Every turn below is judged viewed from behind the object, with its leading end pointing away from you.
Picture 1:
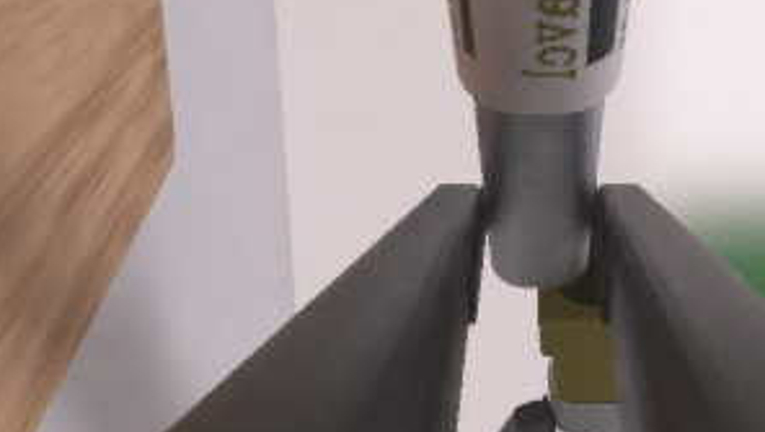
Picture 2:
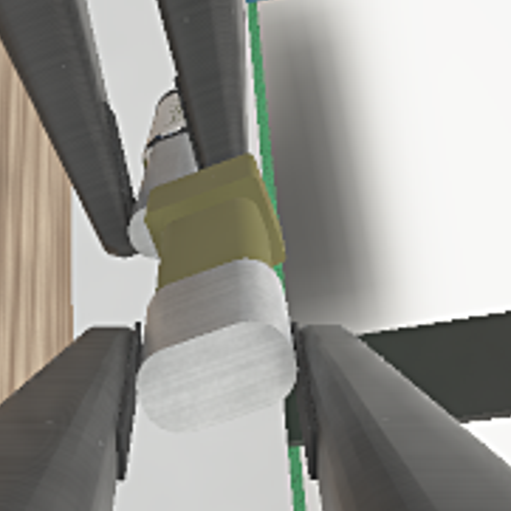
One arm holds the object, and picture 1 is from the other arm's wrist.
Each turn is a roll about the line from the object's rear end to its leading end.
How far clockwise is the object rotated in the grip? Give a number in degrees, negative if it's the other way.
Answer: -20

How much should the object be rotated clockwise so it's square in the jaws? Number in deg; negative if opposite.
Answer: 20

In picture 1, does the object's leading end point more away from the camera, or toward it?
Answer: toward
